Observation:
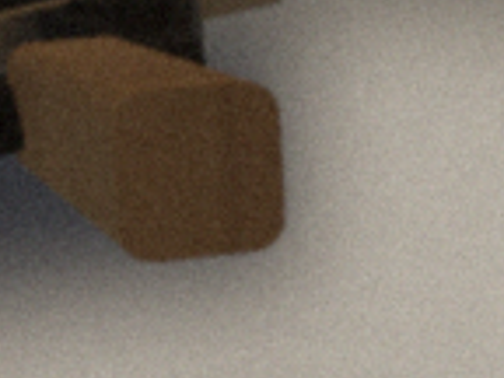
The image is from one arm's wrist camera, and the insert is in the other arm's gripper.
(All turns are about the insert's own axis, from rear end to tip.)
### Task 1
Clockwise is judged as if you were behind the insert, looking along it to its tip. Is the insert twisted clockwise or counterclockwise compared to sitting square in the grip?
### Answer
counterclockwise
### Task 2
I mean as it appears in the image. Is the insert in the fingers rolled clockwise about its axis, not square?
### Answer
yes
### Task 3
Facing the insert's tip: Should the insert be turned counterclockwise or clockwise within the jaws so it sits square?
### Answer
counterclockwise
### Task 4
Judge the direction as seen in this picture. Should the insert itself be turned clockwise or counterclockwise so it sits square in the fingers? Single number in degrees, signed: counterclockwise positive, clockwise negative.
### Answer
9
